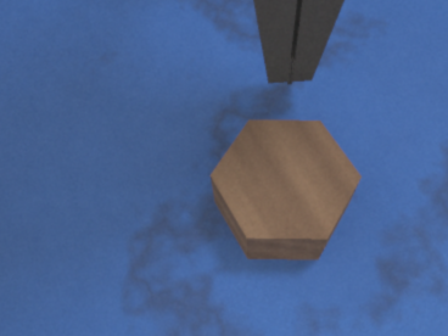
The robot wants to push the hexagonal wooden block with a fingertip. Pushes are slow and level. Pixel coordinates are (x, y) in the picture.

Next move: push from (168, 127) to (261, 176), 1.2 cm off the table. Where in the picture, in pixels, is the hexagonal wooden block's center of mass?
(283, 190)

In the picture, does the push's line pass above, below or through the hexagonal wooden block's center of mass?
Through it

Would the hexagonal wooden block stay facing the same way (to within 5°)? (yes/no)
yes
